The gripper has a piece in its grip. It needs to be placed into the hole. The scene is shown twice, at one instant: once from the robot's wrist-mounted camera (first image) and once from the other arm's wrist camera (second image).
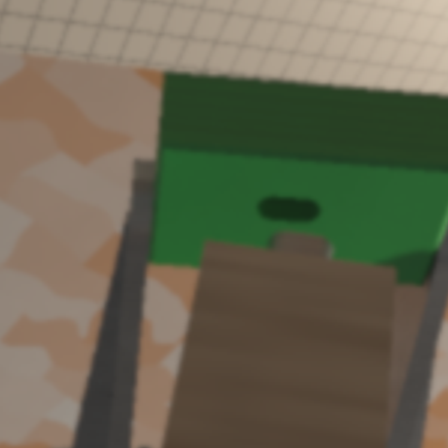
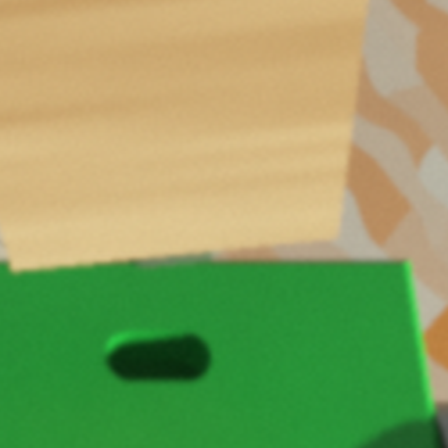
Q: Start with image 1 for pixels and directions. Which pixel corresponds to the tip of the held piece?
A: (300, 244)
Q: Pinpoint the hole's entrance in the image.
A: (288, 209)
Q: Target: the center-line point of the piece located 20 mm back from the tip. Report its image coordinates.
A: (284, 363)
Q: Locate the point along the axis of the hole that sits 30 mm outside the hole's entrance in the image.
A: (297, 381)
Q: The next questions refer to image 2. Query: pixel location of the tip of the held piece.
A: (172, 242)
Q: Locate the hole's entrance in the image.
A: (158, 356)
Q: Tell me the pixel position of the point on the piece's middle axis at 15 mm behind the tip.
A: (161, 138)
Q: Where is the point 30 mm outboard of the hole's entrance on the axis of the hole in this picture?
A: (196, 163)
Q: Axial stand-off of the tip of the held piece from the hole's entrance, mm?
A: 11 mm
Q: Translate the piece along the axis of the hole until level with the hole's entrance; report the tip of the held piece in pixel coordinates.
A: (160, 306)
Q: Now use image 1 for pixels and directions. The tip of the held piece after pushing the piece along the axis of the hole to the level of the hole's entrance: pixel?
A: (296, 184)
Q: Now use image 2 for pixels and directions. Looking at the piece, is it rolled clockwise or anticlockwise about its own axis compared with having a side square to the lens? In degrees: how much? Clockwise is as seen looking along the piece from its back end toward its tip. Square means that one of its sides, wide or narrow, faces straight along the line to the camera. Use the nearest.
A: 0°
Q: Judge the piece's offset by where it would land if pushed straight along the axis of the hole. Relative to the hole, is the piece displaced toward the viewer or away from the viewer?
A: Away from the viewer
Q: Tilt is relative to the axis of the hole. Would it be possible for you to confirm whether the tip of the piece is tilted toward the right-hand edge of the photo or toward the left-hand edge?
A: It is tilted toward the right-hand edge.
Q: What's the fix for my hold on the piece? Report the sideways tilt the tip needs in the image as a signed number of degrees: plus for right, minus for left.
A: -7°
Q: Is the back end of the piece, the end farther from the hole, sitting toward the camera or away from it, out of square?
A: Toward the camera
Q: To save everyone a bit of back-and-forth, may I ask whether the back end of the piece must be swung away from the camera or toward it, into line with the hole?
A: Away
